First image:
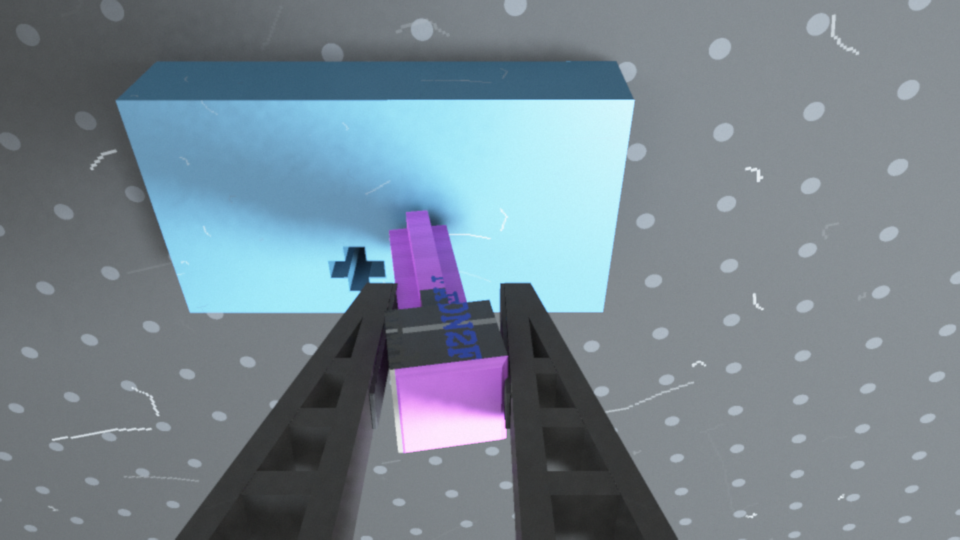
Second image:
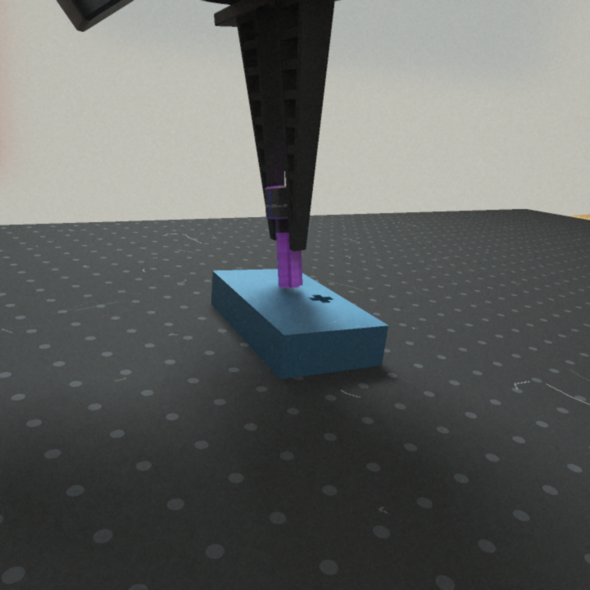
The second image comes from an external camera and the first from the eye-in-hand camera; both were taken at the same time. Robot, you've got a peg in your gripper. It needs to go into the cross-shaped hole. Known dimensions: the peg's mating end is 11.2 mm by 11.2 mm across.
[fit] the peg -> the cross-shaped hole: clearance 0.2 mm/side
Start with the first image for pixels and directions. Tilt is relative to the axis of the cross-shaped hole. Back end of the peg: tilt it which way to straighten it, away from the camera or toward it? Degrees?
Away from the camera, 6°
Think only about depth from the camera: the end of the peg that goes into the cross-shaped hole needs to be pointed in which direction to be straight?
Toward the camera
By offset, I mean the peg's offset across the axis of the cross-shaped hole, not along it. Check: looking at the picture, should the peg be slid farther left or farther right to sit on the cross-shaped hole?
Farther left
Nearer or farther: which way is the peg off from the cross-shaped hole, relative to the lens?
Nearer
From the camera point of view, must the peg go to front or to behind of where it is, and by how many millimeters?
To behind, 12.9 mm
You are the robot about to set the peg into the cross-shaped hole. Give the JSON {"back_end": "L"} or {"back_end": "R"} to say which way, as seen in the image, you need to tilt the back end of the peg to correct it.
{"back_end": "L"}
